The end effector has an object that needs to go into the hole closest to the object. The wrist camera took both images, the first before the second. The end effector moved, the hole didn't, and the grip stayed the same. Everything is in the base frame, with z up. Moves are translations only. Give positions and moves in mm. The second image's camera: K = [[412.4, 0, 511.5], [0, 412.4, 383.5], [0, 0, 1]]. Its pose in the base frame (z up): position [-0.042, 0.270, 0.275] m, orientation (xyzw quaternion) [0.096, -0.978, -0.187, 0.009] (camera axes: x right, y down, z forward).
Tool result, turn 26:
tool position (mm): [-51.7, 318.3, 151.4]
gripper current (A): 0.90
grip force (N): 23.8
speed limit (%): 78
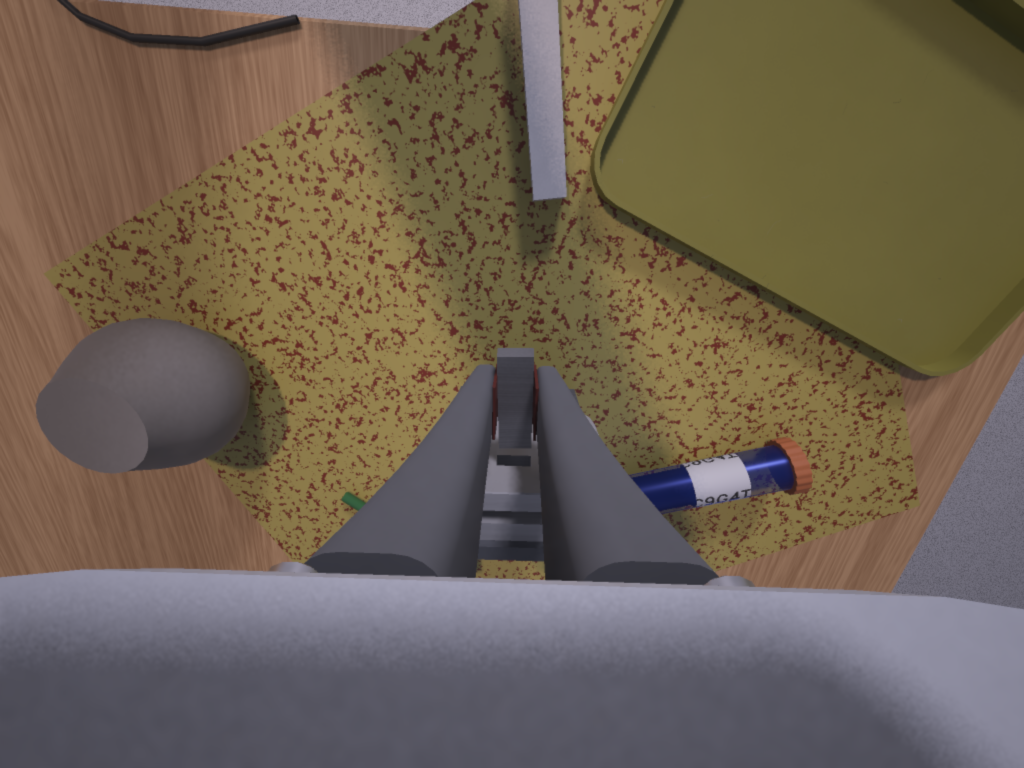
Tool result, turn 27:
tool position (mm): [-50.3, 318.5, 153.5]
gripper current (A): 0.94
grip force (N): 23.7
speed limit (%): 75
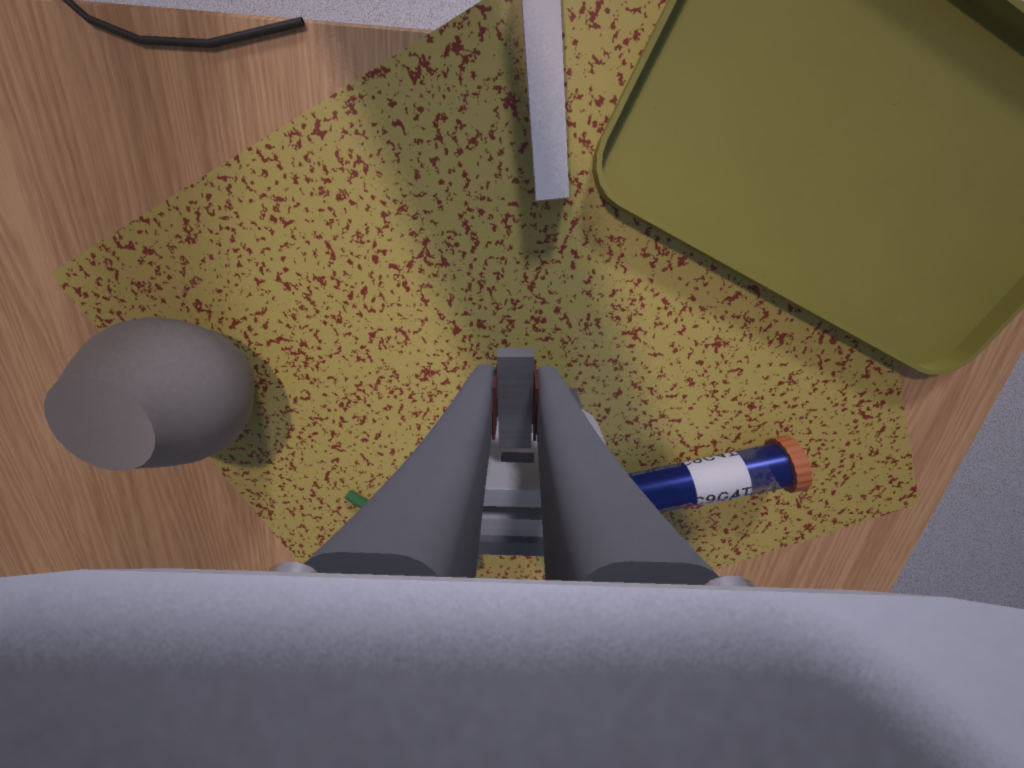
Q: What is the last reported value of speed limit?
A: 75%
